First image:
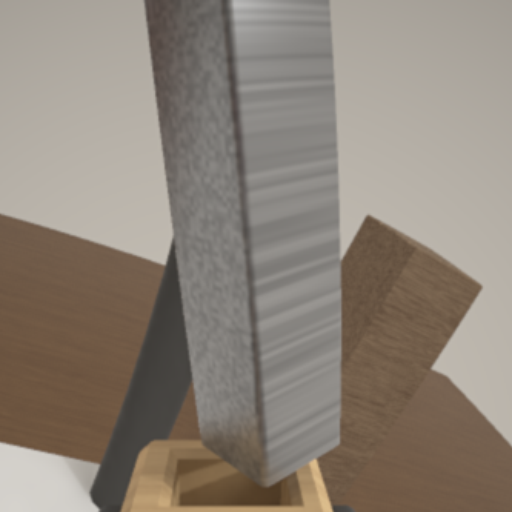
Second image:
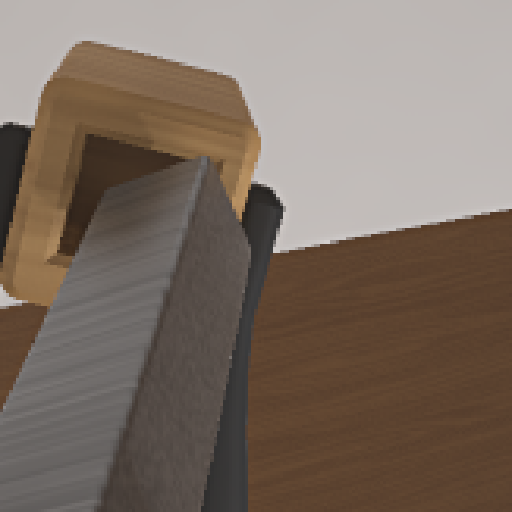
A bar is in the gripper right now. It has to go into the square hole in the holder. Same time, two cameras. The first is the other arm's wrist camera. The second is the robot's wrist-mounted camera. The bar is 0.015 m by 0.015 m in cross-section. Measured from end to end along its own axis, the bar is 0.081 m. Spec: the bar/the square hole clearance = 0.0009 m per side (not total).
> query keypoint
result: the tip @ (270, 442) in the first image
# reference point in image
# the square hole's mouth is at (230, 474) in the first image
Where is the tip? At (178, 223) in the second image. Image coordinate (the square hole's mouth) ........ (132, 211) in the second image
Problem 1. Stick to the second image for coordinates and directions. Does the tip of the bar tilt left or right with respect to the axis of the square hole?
Right
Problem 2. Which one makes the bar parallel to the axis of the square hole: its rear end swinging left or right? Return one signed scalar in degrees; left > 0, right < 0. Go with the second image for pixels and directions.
-8
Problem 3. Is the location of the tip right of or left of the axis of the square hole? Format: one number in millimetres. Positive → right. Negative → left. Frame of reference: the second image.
5.8
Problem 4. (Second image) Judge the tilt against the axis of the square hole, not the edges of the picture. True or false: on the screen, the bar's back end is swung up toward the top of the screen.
False
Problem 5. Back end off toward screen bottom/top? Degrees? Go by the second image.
Toward screen bottom, 11°
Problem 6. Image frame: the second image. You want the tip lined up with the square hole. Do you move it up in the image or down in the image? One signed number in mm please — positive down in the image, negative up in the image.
-0.2
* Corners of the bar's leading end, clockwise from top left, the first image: (198, 442), (274, 403), (342, 442), (264, 489)
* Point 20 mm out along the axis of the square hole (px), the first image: (231, 341)
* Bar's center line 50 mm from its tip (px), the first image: (243, 79)
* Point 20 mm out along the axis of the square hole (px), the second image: (128, 252)
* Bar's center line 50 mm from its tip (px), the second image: (104, 447)
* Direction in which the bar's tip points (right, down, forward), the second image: [0.25, -0.56, 0.79]
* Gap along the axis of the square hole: 4.7 mm
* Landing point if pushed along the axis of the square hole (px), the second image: (177, 214)
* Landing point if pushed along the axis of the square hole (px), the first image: (269, 471)
